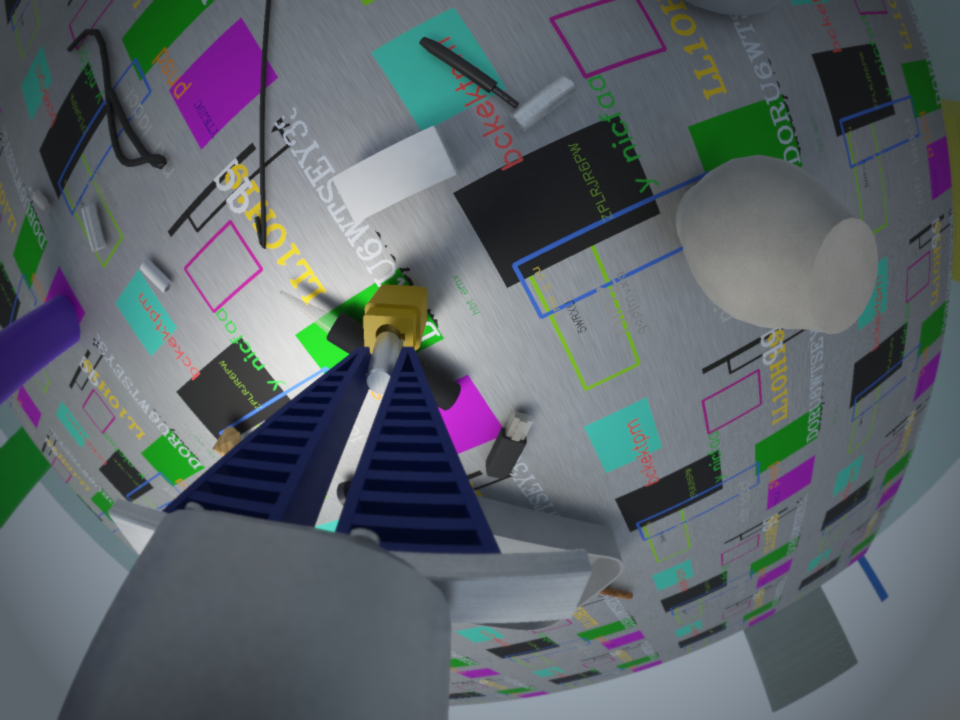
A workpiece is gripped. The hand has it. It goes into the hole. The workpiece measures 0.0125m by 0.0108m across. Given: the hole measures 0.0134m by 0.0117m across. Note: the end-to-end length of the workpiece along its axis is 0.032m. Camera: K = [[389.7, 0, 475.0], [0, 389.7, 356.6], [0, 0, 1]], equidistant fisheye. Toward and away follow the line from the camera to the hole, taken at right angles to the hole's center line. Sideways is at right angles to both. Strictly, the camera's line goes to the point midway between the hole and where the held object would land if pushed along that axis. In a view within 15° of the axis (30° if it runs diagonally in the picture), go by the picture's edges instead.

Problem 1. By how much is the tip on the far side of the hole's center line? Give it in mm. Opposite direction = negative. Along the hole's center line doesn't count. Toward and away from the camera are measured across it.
+1.0

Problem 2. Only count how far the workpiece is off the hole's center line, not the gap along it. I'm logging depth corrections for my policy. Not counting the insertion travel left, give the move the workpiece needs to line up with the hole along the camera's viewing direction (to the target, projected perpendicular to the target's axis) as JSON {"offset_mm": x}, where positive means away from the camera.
{"offset_mm": -1.0}

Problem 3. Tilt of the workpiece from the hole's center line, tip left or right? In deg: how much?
6 deg left

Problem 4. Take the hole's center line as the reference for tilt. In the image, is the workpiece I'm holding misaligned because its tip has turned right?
No

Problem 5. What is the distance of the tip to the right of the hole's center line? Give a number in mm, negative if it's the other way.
+1.0

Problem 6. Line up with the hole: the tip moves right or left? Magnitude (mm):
1.0 mm left

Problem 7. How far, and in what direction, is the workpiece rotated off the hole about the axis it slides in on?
5 degrees counterclockwise

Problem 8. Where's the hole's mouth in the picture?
[388, 336]

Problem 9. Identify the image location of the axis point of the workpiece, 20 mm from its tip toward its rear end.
[383, 365]

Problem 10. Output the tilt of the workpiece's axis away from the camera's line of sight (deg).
27

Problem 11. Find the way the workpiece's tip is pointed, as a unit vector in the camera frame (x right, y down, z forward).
[-0.10, -0.48, 0.87]

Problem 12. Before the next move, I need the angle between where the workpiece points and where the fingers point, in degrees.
6

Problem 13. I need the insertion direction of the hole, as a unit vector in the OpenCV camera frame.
[0.00, -0.47, 0.88]

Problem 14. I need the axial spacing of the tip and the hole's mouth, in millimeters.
3.4

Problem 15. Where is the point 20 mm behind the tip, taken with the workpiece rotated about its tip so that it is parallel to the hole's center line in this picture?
[377, 364]

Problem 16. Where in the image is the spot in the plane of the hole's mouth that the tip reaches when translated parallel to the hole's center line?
[389, 338]
